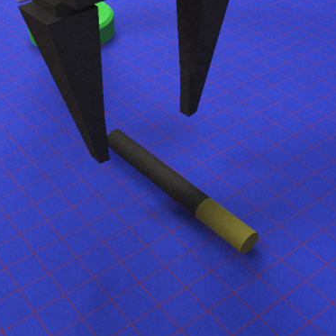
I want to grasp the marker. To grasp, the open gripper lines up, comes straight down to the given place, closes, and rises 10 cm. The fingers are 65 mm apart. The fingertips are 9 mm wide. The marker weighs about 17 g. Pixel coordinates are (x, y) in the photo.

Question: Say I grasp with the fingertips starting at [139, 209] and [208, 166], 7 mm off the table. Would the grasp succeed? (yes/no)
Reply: yes
